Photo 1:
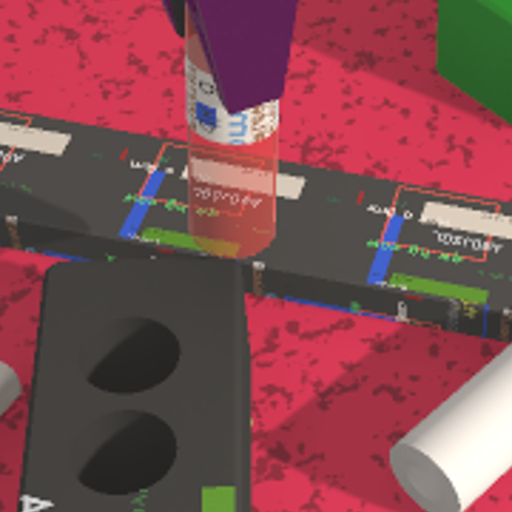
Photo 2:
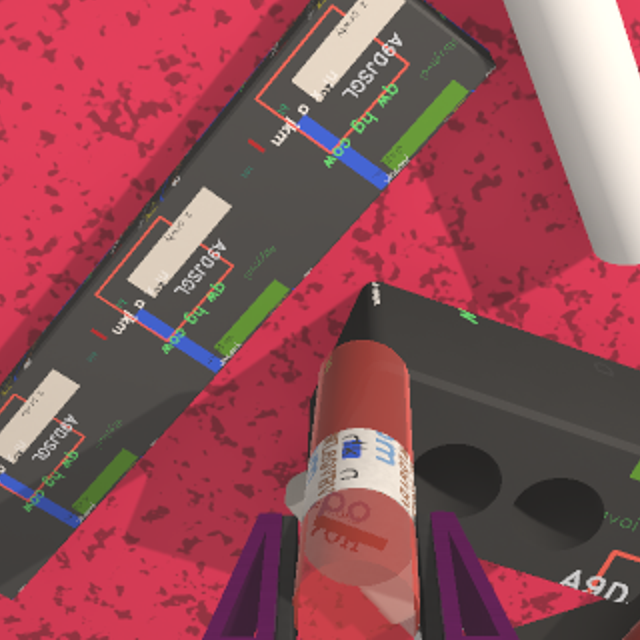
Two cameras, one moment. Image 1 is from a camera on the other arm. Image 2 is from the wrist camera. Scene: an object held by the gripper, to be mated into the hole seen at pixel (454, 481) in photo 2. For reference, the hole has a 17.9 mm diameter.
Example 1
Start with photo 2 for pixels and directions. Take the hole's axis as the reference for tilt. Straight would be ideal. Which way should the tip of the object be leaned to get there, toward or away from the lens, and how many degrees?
Toward the lens, 6°
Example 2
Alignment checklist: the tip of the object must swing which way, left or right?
left
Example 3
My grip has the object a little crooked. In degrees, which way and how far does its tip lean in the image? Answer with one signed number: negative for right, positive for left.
-2°
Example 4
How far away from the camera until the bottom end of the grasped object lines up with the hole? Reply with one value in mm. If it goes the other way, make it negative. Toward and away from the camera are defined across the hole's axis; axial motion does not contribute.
+28.2
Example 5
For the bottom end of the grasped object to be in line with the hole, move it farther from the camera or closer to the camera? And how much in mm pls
Farther, 28.2 mm
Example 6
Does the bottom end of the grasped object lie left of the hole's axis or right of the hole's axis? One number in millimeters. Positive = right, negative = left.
-14.4
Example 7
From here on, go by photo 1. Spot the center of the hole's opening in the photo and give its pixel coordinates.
[129, 354]
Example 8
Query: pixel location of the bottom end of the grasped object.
[232, 233]
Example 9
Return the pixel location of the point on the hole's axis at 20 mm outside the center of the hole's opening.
[113, 279]
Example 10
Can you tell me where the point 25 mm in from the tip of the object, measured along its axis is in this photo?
[232, 127]
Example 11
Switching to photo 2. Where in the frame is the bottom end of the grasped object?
[363, 377]
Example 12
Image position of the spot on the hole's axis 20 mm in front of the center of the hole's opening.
[467, 566]
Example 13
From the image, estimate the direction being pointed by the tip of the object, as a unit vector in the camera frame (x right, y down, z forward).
[0.07, -0.27, 0.96]
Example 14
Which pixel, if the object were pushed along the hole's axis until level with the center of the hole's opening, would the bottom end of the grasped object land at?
[363, 364]
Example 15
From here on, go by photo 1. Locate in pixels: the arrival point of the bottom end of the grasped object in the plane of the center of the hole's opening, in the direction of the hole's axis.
[233, 247]
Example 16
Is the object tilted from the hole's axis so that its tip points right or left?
Left
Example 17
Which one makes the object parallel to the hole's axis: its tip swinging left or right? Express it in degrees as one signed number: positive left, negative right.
-5
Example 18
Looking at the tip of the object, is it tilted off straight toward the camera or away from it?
Toward
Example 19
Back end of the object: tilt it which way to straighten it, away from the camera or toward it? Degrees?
Toward the camera, 4°
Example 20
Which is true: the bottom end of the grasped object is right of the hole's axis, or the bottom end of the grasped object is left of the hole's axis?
Right
